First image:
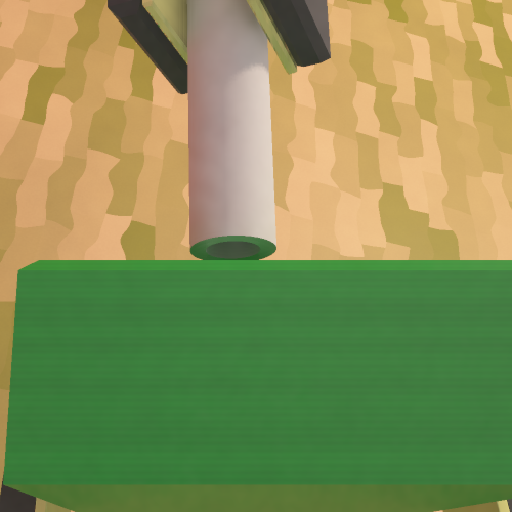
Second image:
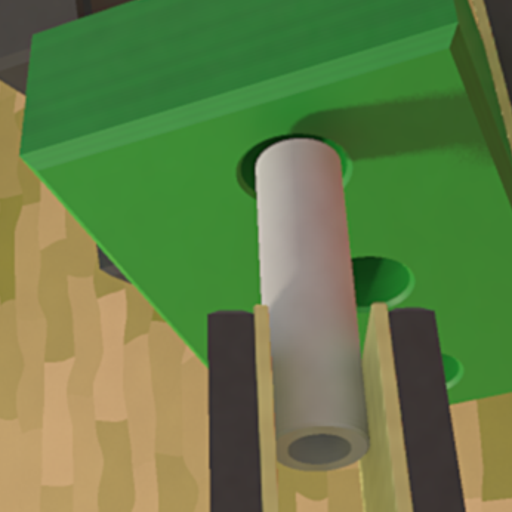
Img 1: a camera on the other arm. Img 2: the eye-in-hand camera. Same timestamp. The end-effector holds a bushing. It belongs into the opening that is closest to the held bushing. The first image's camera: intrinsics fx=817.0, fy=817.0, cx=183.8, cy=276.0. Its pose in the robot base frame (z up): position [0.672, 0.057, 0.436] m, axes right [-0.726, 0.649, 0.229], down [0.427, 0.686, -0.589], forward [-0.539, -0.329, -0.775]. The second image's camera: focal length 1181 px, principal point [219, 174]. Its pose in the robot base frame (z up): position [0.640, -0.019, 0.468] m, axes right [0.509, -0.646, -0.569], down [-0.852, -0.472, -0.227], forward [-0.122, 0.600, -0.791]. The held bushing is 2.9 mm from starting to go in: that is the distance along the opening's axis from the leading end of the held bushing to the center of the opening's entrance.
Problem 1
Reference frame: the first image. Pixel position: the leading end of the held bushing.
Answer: [233, 250]
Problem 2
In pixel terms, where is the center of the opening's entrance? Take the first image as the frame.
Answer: [250, 297]
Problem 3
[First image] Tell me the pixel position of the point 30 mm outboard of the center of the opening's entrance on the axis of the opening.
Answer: [242, 3]
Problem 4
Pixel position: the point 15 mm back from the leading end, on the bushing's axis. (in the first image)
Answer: [228, 87]
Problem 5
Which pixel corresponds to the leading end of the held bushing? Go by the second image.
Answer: [298, 167]
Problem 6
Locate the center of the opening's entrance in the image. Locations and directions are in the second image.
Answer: [294, 171]
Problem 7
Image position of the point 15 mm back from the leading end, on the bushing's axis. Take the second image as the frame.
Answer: [309, 316]
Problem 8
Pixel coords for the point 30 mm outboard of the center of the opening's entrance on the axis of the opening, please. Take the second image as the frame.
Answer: [318, 492]
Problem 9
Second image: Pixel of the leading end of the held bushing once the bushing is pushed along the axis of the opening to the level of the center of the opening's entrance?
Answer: [296, 141]
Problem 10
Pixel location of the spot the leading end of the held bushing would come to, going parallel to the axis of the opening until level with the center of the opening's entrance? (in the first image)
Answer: [233, 283]
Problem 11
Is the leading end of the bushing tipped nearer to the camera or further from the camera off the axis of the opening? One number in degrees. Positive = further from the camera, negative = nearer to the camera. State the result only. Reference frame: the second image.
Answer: 2
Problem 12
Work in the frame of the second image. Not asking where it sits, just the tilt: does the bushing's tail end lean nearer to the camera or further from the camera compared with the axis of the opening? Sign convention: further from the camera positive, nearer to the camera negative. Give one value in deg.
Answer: -2
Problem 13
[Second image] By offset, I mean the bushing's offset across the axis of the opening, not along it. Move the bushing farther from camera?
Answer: Yes
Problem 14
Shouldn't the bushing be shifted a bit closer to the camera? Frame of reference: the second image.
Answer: No
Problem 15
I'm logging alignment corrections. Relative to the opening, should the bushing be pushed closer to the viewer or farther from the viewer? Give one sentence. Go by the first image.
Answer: It should be pushed farther from the viewer.
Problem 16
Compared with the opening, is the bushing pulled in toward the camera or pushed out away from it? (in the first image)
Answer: Pulled in
